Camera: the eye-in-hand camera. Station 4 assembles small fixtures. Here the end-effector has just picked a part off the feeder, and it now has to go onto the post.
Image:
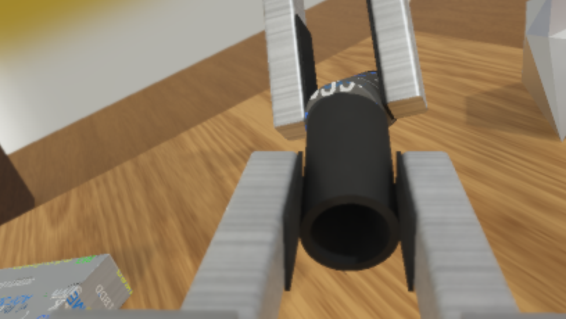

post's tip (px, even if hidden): (332,126)
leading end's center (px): (347,128)
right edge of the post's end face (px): (355,127)
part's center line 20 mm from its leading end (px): (348,173)
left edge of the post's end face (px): (309,125)
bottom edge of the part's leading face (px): (347,161)
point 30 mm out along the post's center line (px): (306,143)
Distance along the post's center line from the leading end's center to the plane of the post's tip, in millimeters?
Can't tell exactly from nearly end-on: roughly 0 to 13 mm. A side view would help.
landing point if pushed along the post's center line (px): (350,125)
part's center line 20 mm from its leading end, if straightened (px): (332,138)
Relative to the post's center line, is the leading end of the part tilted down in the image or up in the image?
up
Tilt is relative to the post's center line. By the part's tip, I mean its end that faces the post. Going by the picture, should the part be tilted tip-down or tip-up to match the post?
tip-down
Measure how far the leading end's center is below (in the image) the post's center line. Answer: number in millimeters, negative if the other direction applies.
-0.3
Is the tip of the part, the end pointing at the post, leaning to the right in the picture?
No
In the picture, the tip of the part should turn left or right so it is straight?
right
